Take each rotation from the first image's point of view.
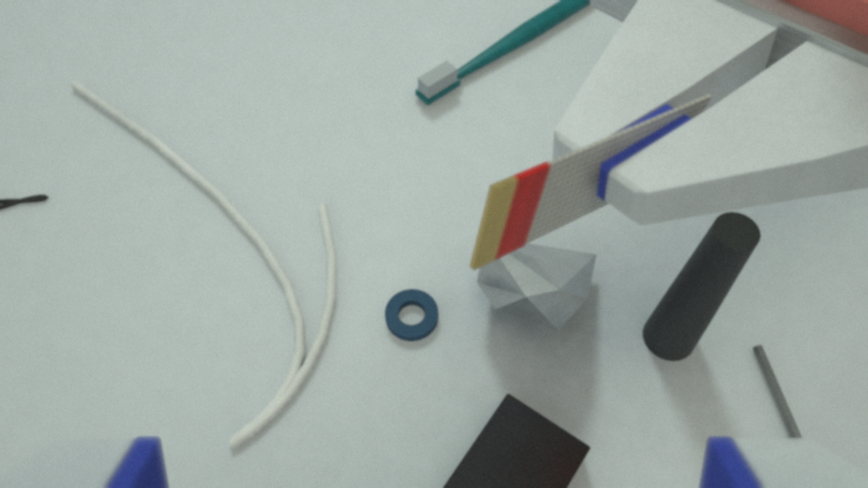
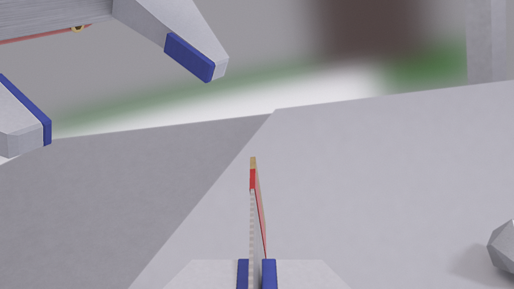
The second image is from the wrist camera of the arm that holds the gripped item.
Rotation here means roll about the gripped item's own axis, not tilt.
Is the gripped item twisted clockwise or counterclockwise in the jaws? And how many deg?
Clockwise, 7°
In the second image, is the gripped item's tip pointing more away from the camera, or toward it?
Away
